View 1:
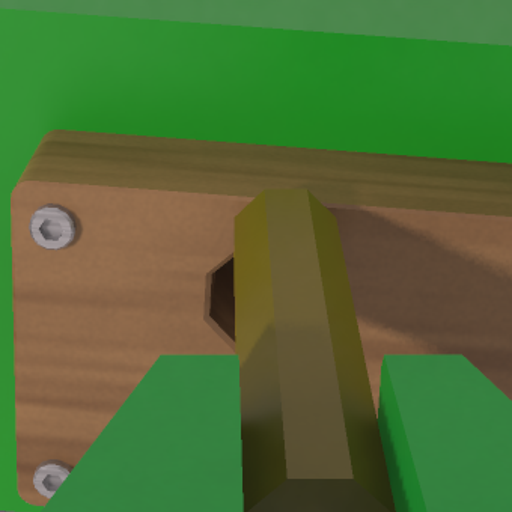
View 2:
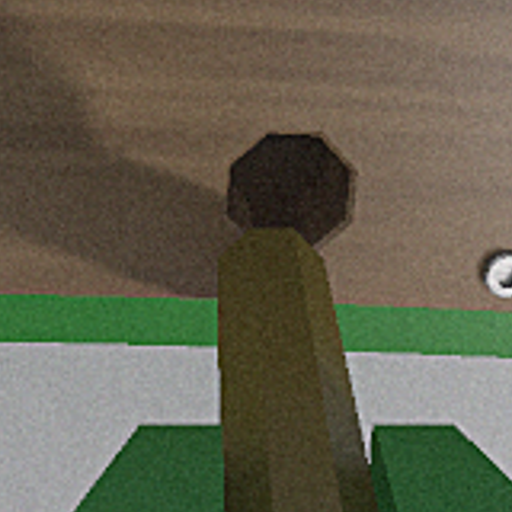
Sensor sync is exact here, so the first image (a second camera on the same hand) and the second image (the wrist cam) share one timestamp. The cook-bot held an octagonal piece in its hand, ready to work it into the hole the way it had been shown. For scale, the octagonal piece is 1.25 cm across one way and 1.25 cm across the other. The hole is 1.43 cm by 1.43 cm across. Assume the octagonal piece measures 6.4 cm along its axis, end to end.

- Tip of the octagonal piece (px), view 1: (284, 237)
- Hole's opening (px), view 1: (265, 301)
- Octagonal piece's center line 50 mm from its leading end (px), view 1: (307, 450)
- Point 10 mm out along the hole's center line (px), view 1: (263, 336)
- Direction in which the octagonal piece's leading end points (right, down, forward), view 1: [0.00, -0.50, 0.87]
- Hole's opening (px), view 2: (289, 194)
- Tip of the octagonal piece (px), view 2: (270, 279)
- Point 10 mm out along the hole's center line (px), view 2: (299, 223)
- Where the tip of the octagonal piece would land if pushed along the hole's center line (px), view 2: (268, 272)
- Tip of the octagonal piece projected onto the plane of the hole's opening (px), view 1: (284, 230)

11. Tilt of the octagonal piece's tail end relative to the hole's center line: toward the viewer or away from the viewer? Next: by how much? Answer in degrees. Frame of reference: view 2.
Toward, 1 degree

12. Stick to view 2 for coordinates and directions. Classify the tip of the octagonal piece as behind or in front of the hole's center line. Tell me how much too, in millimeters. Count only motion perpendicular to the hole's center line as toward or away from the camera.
Behind, 9 mm

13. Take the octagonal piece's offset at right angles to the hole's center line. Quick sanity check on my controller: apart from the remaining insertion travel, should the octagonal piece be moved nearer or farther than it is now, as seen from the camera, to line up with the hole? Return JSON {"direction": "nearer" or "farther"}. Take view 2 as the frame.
{"direction": "nearer"}

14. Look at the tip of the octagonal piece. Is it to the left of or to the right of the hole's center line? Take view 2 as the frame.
Left

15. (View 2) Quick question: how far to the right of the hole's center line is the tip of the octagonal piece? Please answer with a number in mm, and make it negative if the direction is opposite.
-5

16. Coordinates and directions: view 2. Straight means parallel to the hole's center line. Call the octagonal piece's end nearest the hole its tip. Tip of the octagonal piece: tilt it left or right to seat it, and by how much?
Left by 3°

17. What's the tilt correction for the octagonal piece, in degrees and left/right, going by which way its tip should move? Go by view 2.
3° left

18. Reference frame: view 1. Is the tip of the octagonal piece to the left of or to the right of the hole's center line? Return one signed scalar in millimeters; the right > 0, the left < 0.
2

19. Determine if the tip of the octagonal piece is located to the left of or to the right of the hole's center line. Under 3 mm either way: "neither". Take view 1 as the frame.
neither

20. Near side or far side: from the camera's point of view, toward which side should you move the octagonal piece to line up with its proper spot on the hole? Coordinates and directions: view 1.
Far side

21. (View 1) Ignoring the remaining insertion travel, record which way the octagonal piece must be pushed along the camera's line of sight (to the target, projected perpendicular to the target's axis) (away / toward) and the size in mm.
Away, 10 mm
